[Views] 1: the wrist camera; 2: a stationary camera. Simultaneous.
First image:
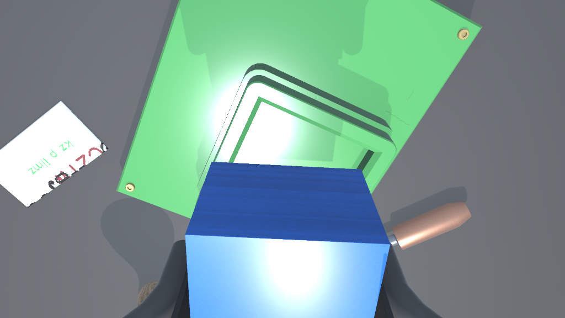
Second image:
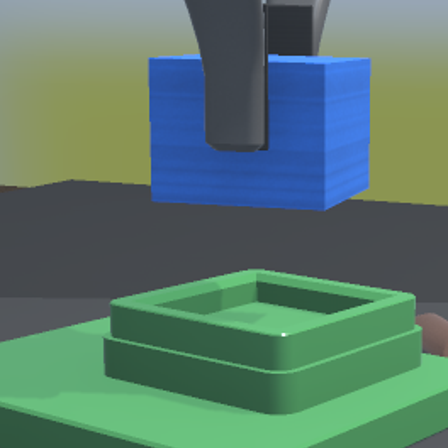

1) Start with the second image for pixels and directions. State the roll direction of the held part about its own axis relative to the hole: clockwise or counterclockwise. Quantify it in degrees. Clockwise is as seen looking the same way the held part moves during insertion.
22° counterclockwise
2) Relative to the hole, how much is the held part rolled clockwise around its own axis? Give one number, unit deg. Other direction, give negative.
-22
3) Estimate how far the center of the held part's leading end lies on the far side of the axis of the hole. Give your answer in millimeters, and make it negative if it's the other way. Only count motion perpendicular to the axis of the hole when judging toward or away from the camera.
-4
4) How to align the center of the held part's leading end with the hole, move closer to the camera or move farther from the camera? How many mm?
4 mm farther
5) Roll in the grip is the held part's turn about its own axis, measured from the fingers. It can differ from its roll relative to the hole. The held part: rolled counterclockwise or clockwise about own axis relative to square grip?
Clockwise
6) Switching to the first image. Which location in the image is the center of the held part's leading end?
[282, 226]
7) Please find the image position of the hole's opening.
[292, 180]
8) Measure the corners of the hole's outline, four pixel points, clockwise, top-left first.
[261, 103], [375, 154], [318, 244], [214, 205]
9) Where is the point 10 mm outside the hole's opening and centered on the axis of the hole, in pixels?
[292, 193]
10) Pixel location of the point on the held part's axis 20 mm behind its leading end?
[282, 269]
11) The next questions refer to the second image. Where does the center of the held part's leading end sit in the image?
[265, 194]
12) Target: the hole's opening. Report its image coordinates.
[266, 298]
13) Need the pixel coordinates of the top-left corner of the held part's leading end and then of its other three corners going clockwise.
[151, 201], [215, 180], [368, 188], [324, 210]
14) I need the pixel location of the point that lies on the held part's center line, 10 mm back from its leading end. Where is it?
[265, 156]
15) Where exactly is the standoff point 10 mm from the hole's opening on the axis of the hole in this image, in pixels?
[265, 262]
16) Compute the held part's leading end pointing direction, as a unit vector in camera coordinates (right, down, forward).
[-0.02, 0.97, 0.22]
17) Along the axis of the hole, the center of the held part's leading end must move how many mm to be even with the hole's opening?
29 mm
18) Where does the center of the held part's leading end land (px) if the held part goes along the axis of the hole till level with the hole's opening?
[266, 301]
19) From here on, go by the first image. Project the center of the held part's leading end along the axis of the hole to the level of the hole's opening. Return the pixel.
[282, 182]
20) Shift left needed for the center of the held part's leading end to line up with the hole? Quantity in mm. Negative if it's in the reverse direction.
-4
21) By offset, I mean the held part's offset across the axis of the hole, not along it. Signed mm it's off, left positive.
4 mm
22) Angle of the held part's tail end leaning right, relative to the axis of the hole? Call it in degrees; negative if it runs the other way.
0
